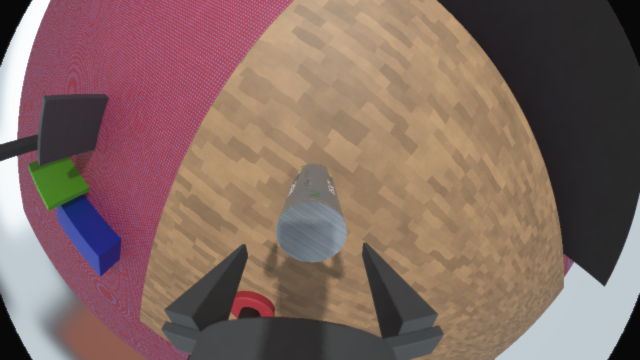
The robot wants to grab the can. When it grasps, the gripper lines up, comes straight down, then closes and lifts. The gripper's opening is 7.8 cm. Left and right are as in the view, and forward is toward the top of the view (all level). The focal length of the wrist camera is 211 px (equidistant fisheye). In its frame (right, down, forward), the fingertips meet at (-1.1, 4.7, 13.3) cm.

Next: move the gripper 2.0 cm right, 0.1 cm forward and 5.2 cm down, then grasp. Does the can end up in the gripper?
No
